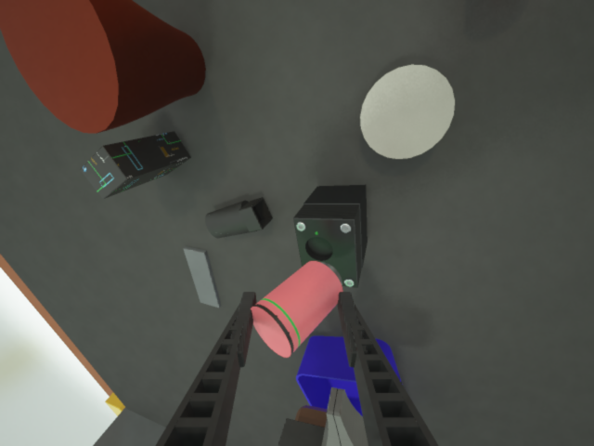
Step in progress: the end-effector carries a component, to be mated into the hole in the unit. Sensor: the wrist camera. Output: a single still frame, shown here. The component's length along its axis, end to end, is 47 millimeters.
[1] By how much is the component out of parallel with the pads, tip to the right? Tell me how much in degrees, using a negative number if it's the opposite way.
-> 42
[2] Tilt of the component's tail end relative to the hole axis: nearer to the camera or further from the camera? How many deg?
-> Further, 8 degrees
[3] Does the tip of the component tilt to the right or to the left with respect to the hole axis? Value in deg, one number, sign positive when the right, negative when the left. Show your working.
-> Tip at (328, 276)
30 mm back along its center line: (294, 308)
If it were straight, that would be at (314, 316)
The difference has a component of 21.4 px to the left
At about 2.06 px/mm, that's 21.4 / 2.06 = 10.4 mm
Its tail end leans asin(10.4 / 30) = 20° that way, so its tip points to the right
Final answer: 20
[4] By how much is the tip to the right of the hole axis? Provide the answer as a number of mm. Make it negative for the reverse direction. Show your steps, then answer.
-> Tip at (328, 276), hole at (318, 249)
Gap along the axis ≈ 26.7 mm
Pushed straight in, it lands at (337, 250)
Its miss has a component of 18.1 px to the right
Scale that way ≈ 1.48 px/mm
Offset = 18.1 / 1.48 = 12.2 mm
Final answer: 12.2
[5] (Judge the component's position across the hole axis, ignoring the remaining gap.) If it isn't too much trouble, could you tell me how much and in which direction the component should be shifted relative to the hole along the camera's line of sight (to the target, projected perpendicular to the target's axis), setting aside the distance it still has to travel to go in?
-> 5.3 mm away from the camera
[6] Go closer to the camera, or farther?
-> Farther.
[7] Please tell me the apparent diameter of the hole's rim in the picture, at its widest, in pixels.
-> 29 px
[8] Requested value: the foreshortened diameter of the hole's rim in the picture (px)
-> 23 px
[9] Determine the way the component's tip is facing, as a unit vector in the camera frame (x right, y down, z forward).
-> [0.66, -0.41, 0.63]
